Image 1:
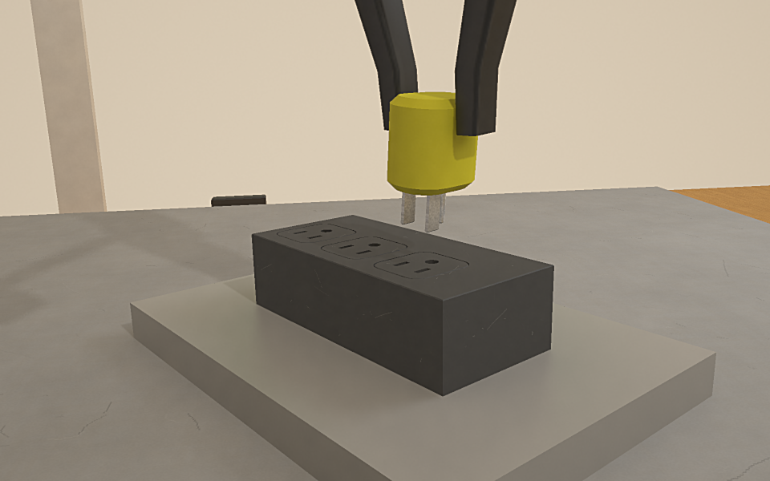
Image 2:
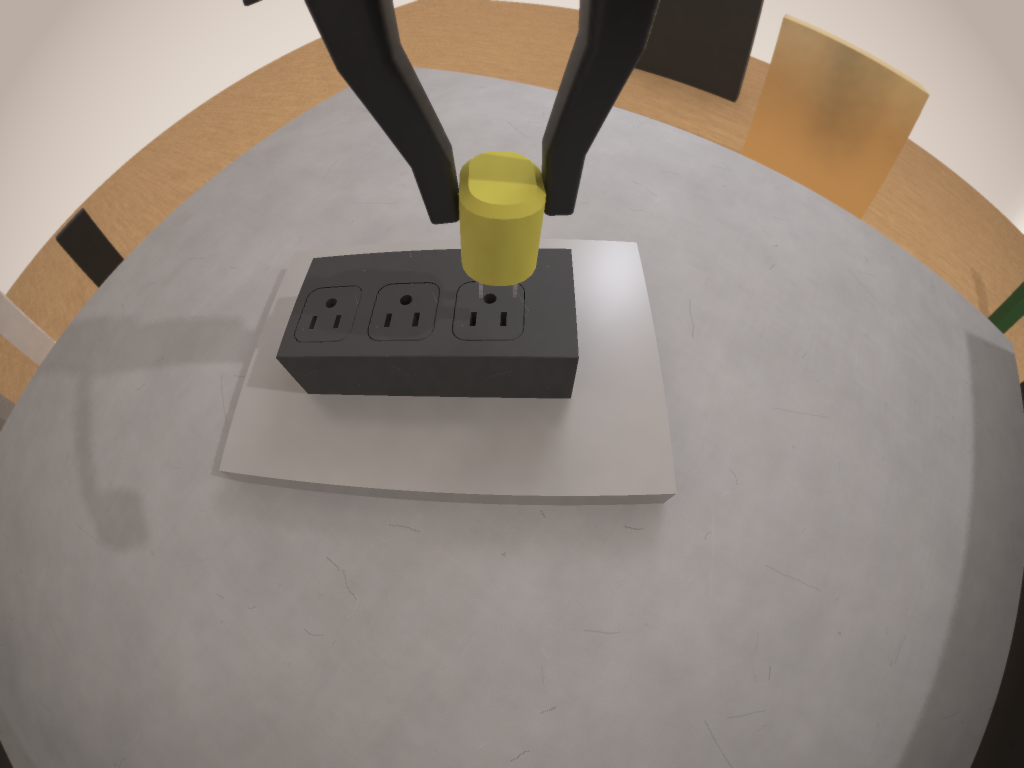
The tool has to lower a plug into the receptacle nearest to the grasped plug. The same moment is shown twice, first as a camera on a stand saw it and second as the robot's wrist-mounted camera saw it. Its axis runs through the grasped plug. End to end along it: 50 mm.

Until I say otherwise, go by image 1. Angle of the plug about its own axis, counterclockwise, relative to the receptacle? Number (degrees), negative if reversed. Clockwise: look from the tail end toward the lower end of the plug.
5

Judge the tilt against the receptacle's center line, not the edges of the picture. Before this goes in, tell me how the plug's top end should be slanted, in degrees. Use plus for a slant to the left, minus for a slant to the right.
+4°

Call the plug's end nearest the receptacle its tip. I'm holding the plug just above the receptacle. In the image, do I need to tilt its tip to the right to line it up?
Yes

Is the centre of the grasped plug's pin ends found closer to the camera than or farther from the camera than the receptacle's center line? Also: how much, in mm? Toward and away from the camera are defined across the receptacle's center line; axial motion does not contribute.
closer, 3 mm

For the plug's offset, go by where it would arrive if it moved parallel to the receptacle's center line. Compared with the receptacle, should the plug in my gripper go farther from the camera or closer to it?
It should go farther from the camera.

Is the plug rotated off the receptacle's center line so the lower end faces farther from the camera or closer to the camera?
farther

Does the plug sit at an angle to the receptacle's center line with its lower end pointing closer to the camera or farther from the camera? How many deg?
farther, 4°
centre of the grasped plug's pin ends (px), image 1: (428, 224)
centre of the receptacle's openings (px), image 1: (421, 264)
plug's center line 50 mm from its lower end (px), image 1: (436, 95)
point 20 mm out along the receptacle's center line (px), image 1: (420, 216)
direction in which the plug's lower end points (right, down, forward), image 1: [-0.04, 0.95, 0.30]
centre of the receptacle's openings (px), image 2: (489, 309)
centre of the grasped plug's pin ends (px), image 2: (496, 282)
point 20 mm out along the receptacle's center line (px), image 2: (485, 277)
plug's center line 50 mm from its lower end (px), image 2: (502, 175)
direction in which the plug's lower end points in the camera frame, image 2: [-0.06, 0.48, 0.88]
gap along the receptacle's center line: 17 mm
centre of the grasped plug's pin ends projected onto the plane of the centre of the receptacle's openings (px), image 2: (499, 309)
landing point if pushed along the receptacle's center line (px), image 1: (428, 266)
